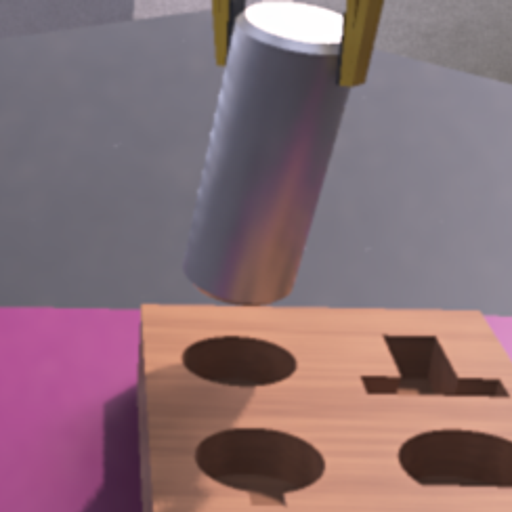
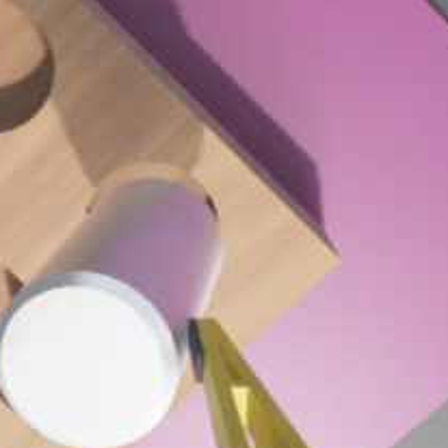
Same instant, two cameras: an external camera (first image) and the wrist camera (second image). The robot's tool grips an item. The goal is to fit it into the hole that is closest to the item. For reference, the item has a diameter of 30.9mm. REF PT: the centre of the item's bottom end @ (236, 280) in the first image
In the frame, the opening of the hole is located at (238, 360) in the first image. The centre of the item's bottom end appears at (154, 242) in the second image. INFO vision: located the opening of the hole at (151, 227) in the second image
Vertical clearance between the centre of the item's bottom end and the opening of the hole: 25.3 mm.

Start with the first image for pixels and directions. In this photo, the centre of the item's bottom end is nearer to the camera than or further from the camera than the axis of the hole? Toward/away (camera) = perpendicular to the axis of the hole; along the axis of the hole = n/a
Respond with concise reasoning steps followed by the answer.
The first image: tip at (236, 280), hole at (238, 360)
The second image: tip at (154, 242), hole at (151, 227)
Let g be the gap along the axis, d the offset away from the first image's camera, and s the offset to the right in the first image
s ≈ -2.9 mm
In the first image it looks 21.7 mm out along the axis: 0.9 g + 0.44 d = 21.7
In the second image it looks 3.4 mm out along the axis: 0.28 g + 0.76 d + 0.6 s = 3.4
Solving: g = 25.4 mm, d = -2.6 mm
So: nearer

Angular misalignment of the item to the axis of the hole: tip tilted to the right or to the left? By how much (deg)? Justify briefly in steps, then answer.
Tip at (236, 280)
50 mm back along its center line: (280, 104)
If it were straight, that would be at (255, 95)
The difference has a component of 26.7 px to the right
At about 4.04 px/mm, that's 26.7 / 4.04 = 6.6 mm
Its rear end leans asin(6.6 / 50) = 8° that way, so its tip points to the left
So: left, 8°

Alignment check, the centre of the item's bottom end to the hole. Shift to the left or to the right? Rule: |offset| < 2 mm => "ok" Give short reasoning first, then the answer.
Tip at (236, 280), hole at (238, 360)
Gap along the axis ≈ 25.3 mm
Pushed straight in, it lands at (228, 363)
Its miss has a component of 10.3 px to the left
Scale that way ≈ 3.51 px/mm
Offset = 10.3 / 3.51 = 2.9 mm
So: right

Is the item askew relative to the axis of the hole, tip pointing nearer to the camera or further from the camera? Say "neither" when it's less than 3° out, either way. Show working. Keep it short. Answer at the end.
If it were straight, the item would be seen about 68° from end-on
It's seen about 62° from end-on
Its rear end leans 68 - 62 = 6° nearer to the camera, so its tip points further from the camera
So: further

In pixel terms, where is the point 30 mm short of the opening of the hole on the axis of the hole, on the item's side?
(249, 262)

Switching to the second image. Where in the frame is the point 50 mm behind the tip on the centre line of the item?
(107, 321)

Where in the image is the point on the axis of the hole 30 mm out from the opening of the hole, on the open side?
(150, 264)

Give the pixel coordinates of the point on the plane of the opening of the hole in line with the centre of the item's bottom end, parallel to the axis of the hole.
(154, 213)
